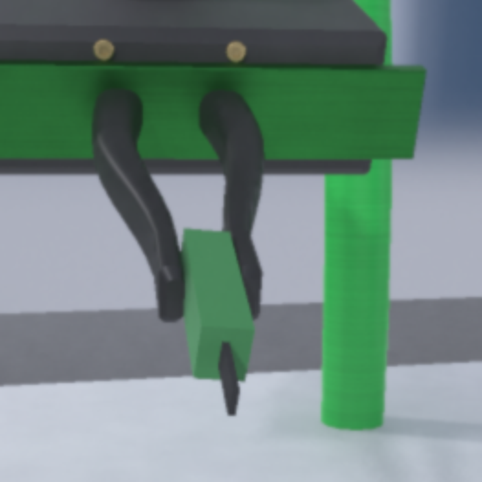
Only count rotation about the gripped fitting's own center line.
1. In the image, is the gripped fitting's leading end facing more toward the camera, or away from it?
toward
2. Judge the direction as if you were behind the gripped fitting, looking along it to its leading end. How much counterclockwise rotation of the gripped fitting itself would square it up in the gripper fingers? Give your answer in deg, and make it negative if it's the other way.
-6
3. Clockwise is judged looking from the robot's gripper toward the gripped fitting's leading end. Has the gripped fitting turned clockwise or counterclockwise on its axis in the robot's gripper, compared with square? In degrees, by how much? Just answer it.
6° counterclockwise
